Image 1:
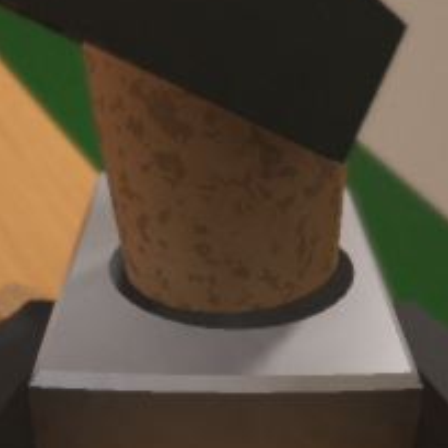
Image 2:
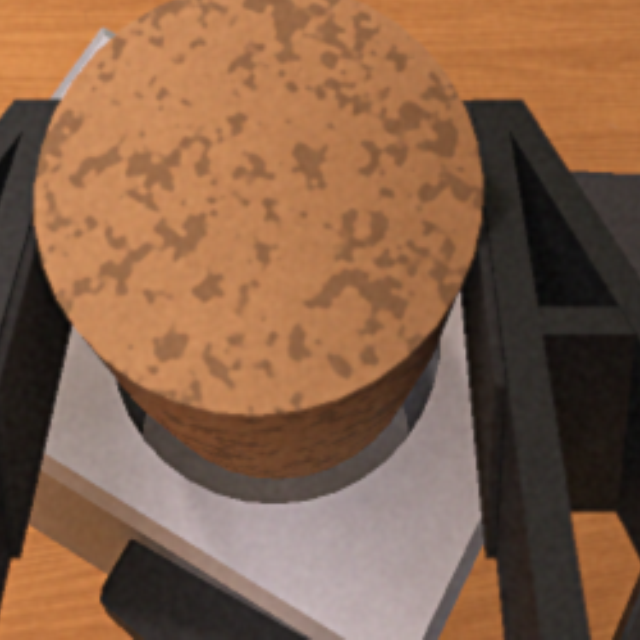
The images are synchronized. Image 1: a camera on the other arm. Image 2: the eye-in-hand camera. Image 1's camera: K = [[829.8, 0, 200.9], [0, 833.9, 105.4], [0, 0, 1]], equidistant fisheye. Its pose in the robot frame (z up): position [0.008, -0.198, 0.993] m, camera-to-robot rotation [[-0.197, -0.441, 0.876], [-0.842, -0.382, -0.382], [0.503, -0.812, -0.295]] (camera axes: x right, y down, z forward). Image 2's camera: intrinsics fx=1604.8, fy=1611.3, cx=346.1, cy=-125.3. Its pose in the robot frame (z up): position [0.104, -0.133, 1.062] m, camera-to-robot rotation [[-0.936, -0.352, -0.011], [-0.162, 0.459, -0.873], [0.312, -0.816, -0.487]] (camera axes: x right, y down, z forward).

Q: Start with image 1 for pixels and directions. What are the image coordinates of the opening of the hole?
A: (231, 264)
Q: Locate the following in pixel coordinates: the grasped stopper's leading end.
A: (231, 258)
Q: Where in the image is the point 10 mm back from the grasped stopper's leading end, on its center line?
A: (227, 188)
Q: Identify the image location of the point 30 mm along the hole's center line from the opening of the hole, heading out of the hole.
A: (236, 41)
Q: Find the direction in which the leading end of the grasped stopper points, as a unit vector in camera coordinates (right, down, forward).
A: [0.07, 0.96, 0.29]
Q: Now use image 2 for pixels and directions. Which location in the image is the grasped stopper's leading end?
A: (279, 329)
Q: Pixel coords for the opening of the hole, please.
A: (276, 330)
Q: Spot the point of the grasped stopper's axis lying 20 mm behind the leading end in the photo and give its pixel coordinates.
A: (271, 271)
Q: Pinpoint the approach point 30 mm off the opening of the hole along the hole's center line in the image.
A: (277, 217)
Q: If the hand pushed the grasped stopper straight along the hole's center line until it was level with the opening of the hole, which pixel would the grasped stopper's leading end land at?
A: (279, 333)
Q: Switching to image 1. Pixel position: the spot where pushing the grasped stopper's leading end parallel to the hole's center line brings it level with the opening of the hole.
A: (231, 265)
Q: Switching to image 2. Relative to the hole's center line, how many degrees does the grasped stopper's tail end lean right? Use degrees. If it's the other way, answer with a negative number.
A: -2
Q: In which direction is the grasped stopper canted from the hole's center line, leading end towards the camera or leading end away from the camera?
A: away
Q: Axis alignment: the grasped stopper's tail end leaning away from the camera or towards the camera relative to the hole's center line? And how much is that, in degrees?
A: 4° towards
